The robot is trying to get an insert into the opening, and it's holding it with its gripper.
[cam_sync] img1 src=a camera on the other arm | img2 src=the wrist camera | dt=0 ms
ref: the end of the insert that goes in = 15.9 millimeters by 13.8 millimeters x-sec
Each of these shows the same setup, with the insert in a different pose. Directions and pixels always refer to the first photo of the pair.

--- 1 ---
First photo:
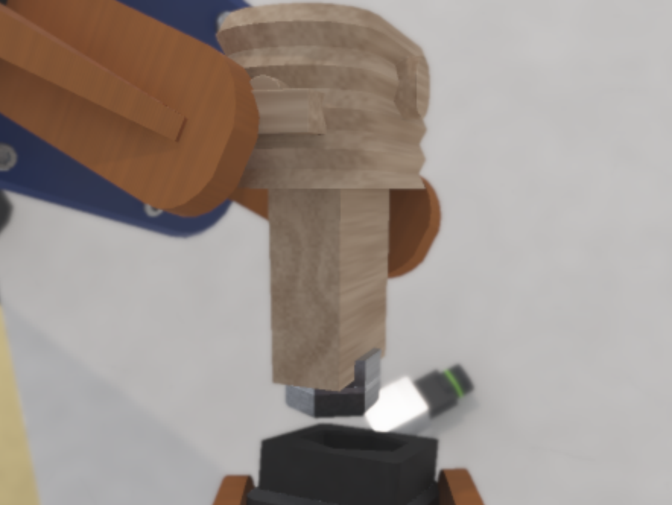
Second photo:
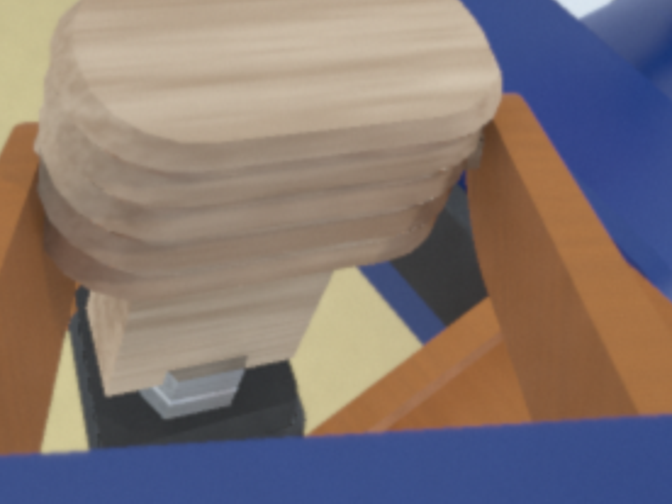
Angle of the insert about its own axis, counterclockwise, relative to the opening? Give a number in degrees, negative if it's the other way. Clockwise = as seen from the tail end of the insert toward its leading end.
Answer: +1.7
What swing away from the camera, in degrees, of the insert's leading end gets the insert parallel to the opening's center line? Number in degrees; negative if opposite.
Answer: -10.9

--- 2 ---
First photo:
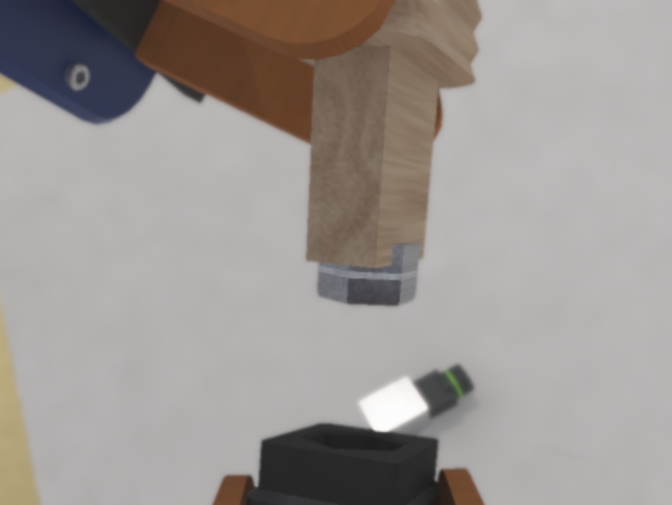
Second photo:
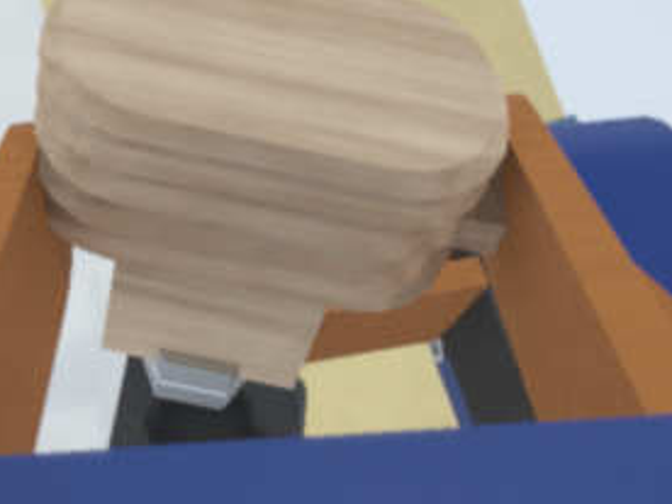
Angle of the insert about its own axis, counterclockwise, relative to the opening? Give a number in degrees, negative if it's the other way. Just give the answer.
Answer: -1.1
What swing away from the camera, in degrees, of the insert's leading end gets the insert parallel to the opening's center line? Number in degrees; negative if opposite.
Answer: -9.8
